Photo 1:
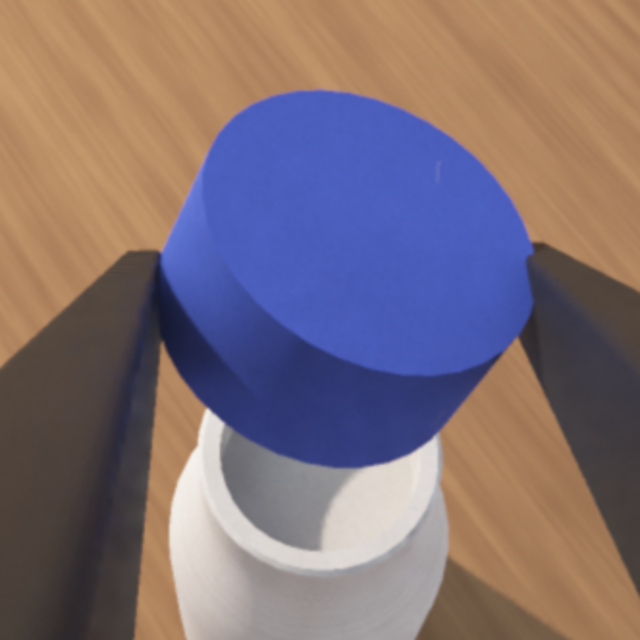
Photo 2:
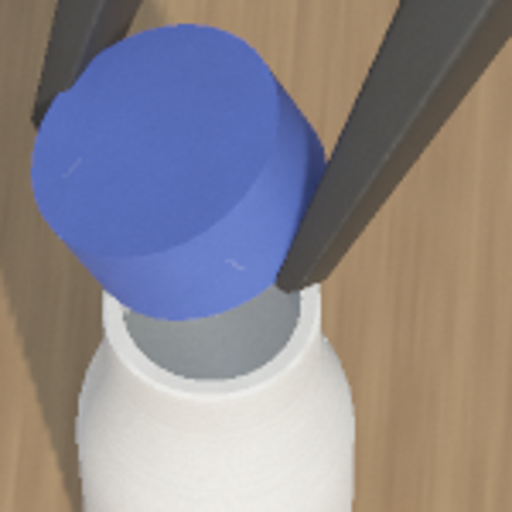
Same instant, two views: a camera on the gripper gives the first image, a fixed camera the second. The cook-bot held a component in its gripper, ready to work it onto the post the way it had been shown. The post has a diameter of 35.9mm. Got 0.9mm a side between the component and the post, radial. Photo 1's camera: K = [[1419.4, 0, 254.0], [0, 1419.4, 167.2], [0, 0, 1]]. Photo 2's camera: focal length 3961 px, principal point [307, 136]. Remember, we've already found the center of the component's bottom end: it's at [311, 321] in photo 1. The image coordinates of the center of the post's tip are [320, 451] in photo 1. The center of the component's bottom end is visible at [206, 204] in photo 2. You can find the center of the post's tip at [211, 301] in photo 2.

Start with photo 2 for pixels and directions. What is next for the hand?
Tilt the component's back end 22° right and 3° toward the camera, pivoting on its lower end. Shift the component 4.6 mm away from the camera. Then guide it straight on.
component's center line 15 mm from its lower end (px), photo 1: [356, 249]
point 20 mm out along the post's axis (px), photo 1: [327, 403]
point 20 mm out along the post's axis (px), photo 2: [209, 240]
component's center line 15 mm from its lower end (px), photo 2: [167, 156]
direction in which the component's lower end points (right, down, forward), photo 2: [0.38, 0.51, 0.77]
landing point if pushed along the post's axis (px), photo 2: [210, 326]
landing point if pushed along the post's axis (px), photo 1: [300, 427]
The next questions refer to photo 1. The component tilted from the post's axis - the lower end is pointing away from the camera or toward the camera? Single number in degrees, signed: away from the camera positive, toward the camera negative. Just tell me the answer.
-15
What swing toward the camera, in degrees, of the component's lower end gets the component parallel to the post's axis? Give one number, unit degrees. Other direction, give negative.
-15
